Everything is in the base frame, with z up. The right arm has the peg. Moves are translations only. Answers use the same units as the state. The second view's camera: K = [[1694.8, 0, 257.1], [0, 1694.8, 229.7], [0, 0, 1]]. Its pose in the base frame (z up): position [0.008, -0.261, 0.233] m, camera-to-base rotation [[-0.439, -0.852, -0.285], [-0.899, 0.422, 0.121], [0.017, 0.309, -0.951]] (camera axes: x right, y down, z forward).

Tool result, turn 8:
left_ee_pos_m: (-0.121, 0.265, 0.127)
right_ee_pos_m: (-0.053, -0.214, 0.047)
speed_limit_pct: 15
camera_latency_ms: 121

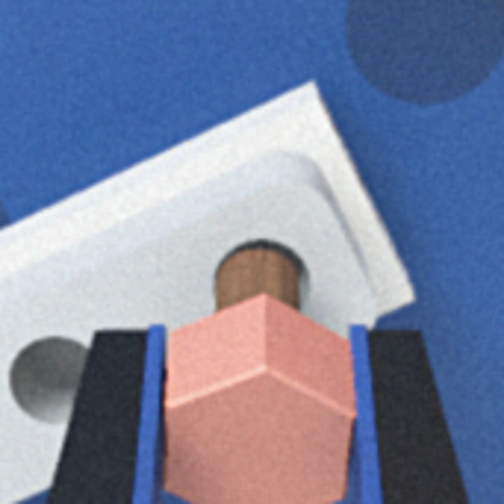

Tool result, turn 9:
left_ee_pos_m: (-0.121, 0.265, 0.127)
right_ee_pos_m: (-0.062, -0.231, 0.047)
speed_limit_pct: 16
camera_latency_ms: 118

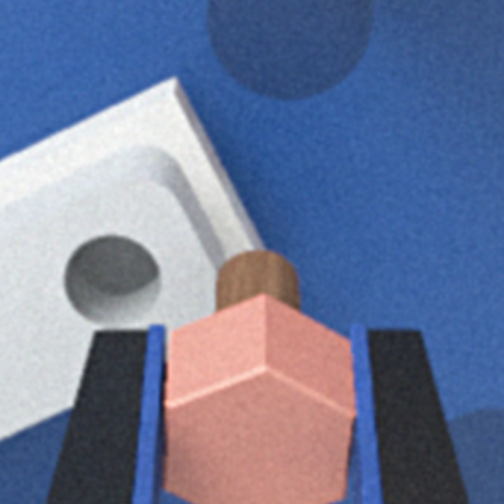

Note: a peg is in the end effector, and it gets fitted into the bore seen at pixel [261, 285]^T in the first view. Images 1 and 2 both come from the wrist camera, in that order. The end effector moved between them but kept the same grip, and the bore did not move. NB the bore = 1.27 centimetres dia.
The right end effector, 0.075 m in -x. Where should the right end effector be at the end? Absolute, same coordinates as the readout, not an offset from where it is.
(-0.137, -0.231, 0.047)
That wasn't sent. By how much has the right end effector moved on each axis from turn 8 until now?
(-0.009, -0.017, 0.000)
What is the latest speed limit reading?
16%
